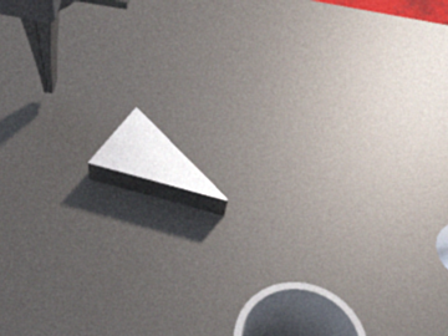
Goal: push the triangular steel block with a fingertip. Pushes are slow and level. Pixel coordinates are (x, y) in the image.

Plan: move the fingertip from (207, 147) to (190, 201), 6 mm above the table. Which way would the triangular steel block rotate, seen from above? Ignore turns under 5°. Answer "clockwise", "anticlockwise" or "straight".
clockwise
